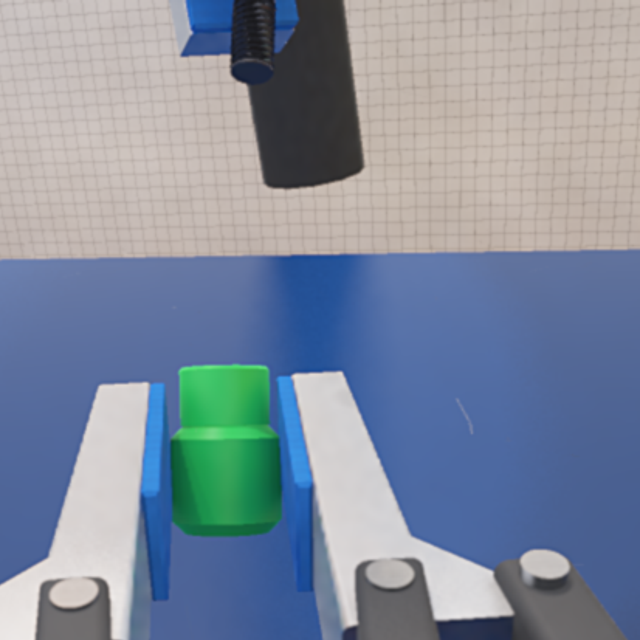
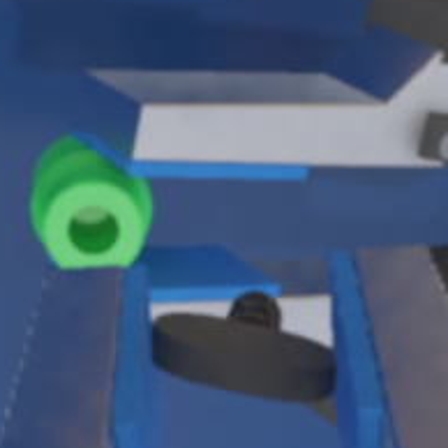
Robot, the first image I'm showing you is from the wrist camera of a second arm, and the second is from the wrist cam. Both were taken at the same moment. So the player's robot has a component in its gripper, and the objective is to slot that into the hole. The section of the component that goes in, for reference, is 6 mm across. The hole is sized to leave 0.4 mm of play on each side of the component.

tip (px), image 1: [251, 73]
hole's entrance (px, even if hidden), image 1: [224, 368]
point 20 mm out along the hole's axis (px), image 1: [221, 232]
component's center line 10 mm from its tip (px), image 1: [254, 7]
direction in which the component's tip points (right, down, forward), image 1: [-0.04, 0.97, -0.24]
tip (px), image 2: [255, 316]
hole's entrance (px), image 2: [93, 230]
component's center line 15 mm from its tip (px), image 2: [244, 352]
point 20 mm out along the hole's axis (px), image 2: [97, 278]
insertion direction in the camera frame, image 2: [-0.13, -0.34, 0.93]
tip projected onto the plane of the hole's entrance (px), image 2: [219, 219]
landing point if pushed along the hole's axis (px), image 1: [257, 360]
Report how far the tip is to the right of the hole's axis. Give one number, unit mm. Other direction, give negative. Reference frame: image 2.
16.2
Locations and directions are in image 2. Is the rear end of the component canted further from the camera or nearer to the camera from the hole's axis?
nearer
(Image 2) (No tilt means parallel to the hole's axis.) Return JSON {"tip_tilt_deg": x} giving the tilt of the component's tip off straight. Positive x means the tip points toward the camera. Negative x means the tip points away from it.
{"tip_tilt_deg": -8}
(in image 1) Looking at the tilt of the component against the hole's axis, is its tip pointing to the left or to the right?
left
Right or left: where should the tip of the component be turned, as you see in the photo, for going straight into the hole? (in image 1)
right
